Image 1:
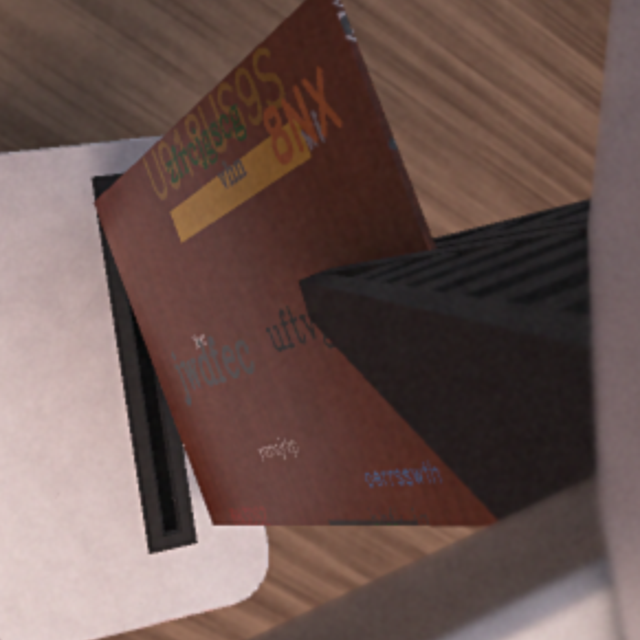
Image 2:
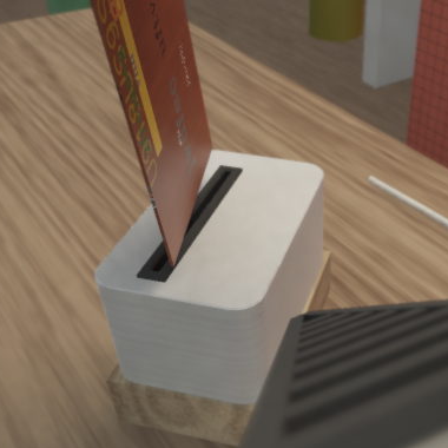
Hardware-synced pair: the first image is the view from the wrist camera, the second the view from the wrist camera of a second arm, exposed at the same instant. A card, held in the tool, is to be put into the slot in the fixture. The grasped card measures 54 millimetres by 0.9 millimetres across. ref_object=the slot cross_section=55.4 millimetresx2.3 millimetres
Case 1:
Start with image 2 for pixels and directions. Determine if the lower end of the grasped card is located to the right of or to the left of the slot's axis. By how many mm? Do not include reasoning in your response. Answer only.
0.0 mm

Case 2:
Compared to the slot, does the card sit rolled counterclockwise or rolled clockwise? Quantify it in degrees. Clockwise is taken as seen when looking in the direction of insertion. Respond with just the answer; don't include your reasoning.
Counterclockwise, 10 degrees

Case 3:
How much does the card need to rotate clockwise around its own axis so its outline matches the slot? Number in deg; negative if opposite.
10

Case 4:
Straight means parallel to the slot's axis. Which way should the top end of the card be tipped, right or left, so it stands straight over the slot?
It should be tipped right.

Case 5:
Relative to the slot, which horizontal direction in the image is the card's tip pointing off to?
Right

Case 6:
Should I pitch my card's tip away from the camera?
No.

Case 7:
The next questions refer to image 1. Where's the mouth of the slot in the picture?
(146, 361)

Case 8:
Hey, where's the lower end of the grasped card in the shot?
(154, 361)

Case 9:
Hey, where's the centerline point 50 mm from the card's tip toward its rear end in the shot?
(280, 310)

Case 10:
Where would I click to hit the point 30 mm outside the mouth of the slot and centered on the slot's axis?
(212, 364)

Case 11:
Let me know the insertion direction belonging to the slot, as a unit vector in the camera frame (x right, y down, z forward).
[-0.34, 0.04, 0.94]

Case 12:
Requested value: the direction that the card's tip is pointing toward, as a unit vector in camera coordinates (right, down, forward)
[-0.33, 0.18, 0.93]

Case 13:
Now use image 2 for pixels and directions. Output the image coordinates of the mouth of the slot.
(195, 214)

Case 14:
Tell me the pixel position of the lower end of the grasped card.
(193, 201)

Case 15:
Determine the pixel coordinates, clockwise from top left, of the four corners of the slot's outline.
(224, 169), (231, 170), (159, 270), (151, 268)

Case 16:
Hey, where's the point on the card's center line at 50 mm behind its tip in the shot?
(155, 41)

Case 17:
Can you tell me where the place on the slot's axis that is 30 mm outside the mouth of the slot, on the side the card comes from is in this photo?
(182, 122)

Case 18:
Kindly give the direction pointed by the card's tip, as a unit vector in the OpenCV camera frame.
[0.02, 0.68, 0.74]

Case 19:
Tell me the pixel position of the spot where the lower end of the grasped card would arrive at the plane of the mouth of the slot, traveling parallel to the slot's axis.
(195, 214)

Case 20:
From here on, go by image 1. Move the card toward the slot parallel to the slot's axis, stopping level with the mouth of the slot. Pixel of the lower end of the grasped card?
(146, 361)
